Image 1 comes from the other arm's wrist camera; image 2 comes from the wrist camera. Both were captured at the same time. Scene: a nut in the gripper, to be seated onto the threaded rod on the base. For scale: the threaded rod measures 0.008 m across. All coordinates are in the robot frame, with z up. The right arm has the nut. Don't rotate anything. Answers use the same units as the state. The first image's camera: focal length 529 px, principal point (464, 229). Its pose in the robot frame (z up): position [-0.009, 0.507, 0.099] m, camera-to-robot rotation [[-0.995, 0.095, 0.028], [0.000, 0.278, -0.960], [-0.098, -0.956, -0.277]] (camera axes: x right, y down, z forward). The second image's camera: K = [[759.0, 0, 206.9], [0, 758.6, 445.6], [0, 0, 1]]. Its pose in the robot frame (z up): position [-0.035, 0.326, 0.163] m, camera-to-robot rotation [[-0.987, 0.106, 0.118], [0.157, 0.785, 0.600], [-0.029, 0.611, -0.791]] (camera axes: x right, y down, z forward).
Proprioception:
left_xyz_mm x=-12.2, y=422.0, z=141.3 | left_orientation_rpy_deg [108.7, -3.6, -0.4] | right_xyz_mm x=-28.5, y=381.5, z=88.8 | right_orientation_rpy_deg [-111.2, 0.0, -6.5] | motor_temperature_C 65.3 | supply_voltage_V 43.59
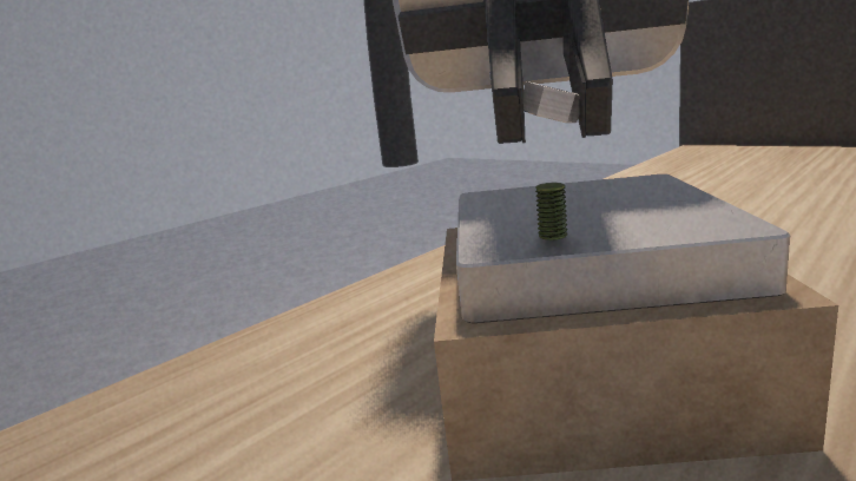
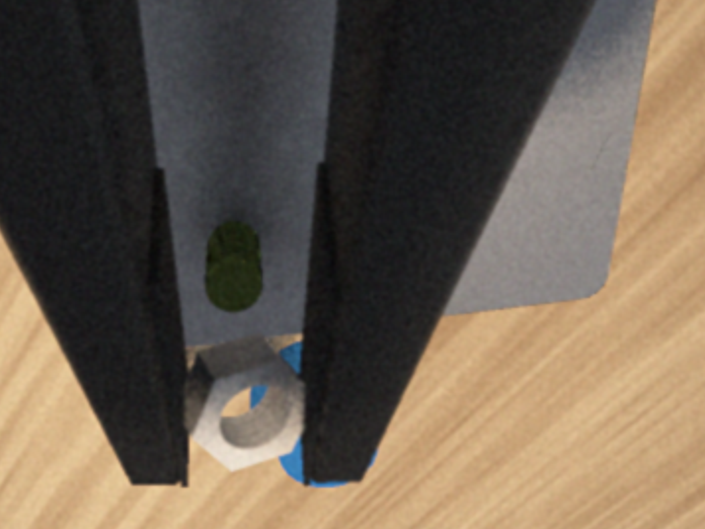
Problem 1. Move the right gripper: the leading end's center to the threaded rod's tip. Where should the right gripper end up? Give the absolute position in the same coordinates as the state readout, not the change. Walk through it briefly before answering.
Now at x=-28.5, y=381.5, z=88.8
Move by x=-0.3, y=-3.9, z=-18.0
x: -28.5 - 0.3 = -28.8
y: 381.5 - 3.9 = 377.6
z: 88.8 - 18.0 = 70.8
So: x=-28.8, y=377.6, z=70.8
